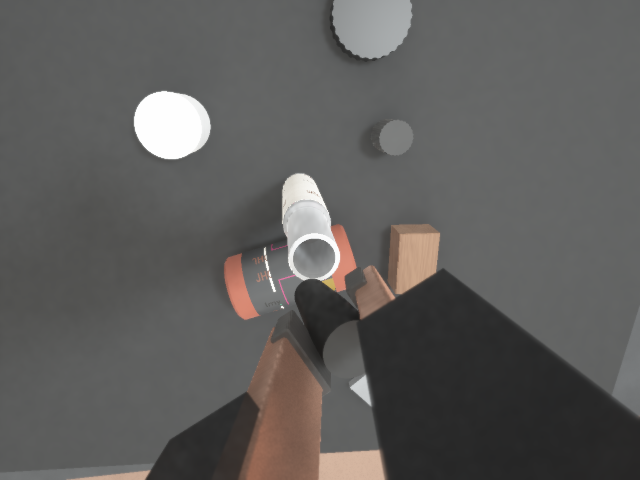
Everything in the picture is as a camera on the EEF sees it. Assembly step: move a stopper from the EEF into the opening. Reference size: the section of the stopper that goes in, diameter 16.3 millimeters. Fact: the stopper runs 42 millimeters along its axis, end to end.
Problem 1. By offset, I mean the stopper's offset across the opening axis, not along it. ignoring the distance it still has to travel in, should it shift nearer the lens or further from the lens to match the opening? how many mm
nearer the lens, 9.6 mm

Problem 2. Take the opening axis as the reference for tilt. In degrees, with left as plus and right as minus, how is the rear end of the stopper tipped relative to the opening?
-13°

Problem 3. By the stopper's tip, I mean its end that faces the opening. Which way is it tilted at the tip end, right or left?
left

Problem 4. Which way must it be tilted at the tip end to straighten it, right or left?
right

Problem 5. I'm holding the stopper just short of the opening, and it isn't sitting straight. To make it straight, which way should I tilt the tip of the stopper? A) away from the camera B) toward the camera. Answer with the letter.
B

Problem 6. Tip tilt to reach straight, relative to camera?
3° toward the camera.

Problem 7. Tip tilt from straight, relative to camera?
3° away from the camera.

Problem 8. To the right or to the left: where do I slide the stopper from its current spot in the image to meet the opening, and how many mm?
To the right, 3.7 mm

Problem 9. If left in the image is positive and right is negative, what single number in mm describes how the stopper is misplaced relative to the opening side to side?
+3.7 mm

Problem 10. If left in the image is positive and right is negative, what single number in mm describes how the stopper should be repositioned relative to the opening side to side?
-3.7 mm
